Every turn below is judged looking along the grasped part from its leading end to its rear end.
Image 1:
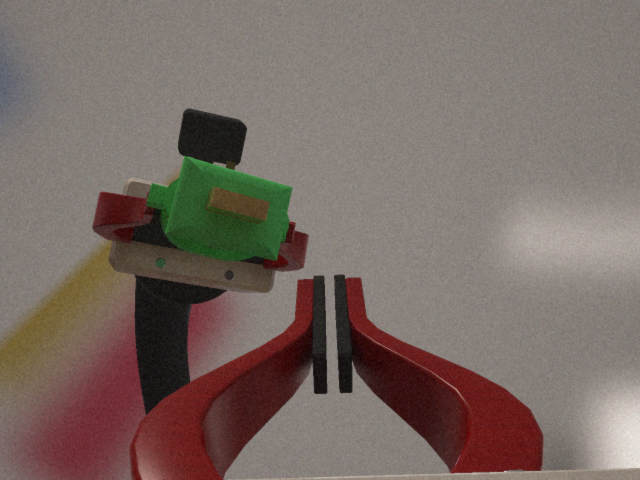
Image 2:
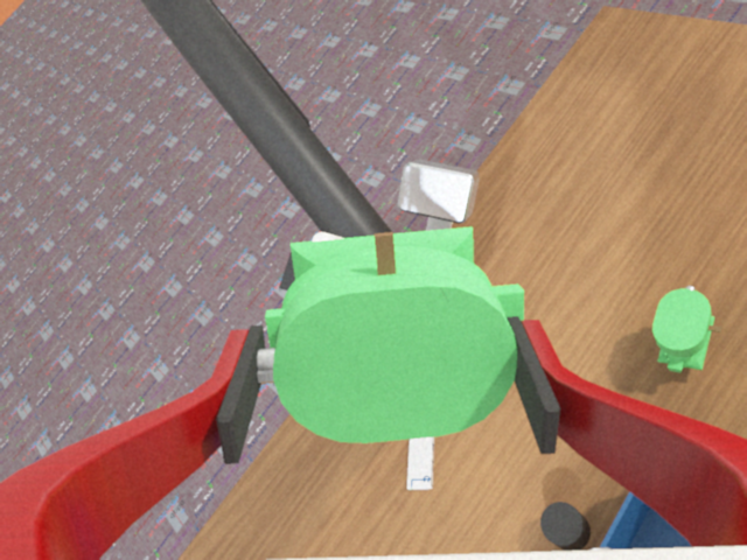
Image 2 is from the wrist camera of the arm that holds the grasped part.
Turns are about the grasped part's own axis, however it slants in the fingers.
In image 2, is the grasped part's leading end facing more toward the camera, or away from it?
Away
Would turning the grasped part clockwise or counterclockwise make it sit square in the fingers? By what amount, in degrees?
Counterclockwise, 2.6°
